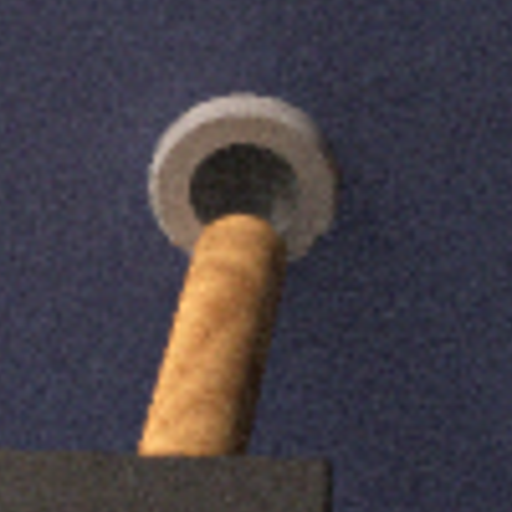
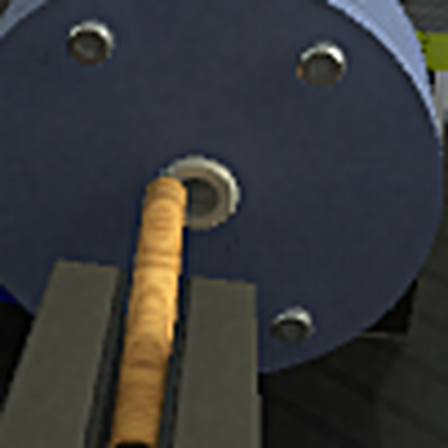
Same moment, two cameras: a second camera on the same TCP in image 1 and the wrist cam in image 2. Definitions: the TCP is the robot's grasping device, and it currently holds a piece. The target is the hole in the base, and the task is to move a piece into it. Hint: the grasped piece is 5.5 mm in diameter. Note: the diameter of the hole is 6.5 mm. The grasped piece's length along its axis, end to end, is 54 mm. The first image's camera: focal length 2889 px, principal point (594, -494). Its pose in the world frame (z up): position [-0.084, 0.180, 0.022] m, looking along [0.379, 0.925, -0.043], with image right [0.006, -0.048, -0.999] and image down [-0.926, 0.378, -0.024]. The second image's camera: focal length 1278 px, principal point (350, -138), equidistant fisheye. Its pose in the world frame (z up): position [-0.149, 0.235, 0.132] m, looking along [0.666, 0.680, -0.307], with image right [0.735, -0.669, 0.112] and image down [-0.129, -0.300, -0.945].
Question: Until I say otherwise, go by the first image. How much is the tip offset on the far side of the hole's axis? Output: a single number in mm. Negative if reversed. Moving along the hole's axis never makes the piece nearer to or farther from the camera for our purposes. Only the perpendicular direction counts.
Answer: 4
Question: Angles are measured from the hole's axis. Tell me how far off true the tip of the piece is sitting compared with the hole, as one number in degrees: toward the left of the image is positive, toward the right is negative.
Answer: -3°
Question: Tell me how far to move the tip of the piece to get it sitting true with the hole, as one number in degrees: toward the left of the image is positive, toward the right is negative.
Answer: 3°
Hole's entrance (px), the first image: (244, 192)
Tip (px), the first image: (241, 257)
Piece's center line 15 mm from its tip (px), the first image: (204, 407)
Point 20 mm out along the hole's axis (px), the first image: (212, 401)
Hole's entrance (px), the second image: (195, 197)
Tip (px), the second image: (165, 194)
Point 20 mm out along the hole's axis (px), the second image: (184, 284)
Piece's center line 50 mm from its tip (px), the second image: (137, 435)
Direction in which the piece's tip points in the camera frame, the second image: [-0.07, -0.27, 0.96]
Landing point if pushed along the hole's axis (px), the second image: (166, 193)
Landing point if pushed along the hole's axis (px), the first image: (242, 254)
